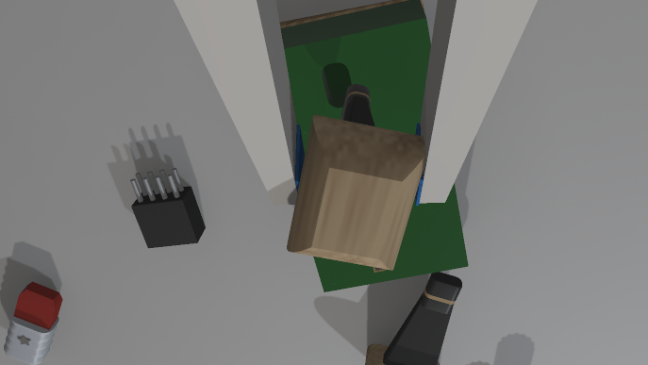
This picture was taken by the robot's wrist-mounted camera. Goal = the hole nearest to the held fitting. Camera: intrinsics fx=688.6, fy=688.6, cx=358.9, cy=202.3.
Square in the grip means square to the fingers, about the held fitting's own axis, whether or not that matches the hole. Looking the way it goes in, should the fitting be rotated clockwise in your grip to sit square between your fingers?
No
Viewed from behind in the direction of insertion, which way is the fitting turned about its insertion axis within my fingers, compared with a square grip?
Clockwise
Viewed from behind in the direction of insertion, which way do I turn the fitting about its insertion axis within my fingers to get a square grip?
Anticlockwise
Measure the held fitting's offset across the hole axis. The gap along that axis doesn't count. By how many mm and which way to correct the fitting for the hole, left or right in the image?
5.5 mm left
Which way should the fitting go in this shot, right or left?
It should go left.
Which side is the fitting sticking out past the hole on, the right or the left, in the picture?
right
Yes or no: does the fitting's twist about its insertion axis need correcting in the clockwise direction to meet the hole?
No
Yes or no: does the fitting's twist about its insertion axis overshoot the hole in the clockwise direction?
Yes
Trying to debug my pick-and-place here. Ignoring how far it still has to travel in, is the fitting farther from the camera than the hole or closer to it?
Farther
